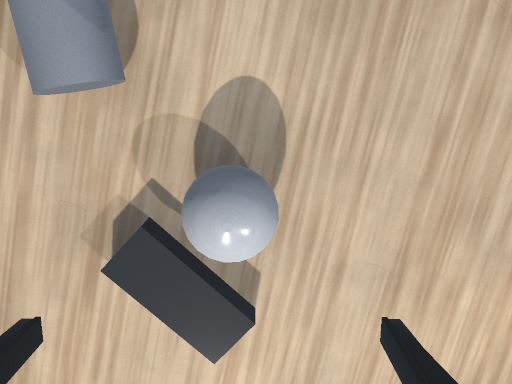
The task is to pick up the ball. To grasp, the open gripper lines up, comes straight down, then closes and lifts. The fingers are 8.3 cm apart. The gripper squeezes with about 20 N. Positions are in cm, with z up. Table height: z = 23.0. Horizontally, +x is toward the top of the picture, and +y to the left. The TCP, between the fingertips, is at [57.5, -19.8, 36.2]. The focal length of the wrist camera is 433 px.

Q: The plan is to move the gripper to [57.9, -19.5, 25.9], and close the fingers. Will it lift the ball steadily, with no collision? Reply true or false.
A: true
